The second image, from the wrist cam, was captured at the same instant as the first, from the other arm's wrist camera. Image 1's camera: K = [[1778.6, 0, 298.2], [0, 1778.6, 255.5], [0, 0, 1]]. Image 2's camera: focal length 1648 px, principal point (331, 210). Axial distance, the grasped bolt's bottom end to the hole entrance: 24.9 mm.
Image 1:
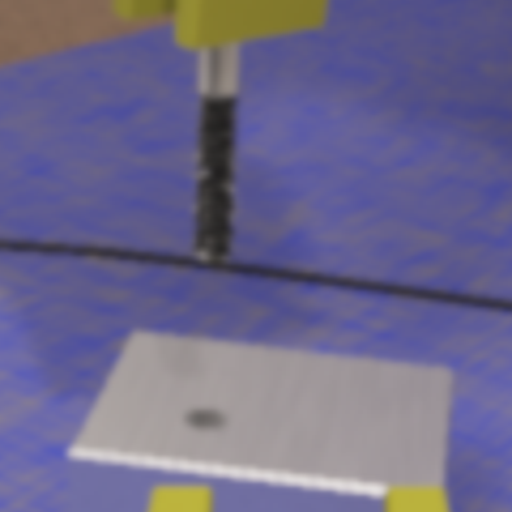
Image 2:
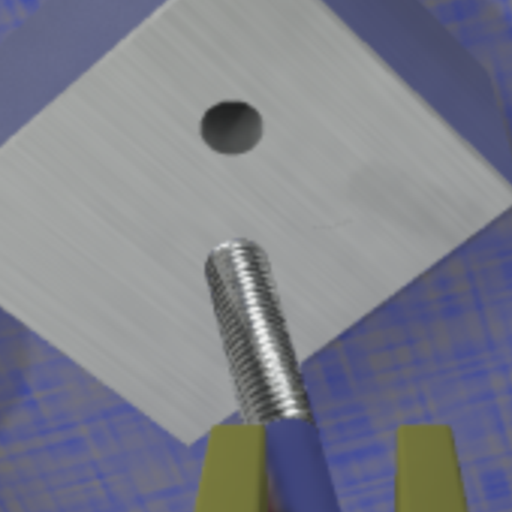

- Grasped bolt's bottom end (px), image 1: (212, 256)
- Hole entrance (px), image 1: (206, 419)
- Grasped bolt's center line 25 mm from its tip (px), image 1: (219, 74)
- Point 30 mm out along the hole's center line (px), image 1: (219, 220)
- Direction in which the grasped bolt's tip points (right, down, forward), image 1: [-0.05, 0.98, 0.18]
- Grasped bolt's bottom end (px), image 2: (235, 262)
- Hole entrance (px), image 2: (232, 127)
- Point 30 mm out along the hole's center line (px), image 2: (236, 303)
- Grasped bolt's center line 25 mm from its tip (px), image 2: (290, 466)
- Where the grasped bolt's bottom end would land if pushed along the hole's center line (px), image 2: (231, 121)
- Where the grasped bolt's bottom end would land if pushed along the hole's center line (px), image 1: (201, 420)
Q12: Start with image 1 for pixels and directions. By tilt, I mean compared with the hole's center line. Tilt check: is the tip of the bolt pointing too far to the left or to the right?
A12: right
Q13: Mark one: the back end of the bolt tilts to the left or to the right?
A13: left
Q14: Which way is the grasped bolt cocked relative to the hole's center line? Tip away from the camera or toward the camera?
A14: Toward
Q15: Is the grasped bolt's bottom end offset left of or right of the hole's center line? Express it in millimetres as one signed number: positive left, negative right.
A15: 0.6
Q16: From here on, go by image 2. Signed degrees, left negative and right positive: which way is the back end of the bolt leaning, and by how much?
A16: +9°
